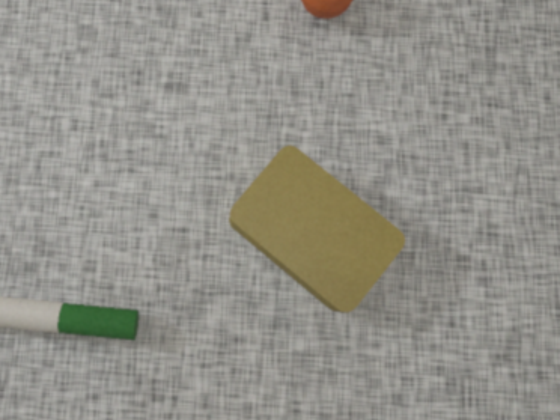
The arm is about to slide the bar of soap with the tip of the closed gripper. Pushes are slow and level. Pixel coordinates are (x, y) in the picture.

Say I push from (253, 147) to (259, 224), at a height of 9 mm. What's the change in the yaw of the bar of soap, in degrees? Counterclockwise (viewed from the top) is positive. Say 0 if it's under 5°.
27
